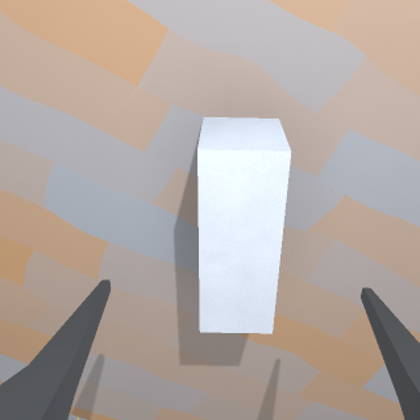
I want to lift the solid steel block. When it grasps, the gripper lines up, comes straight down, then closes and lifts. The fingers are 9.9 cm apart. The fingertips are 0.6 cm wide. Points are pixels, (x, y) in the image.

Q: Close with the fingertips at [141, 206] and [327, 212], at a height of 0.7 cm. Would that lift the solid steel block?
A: Yes
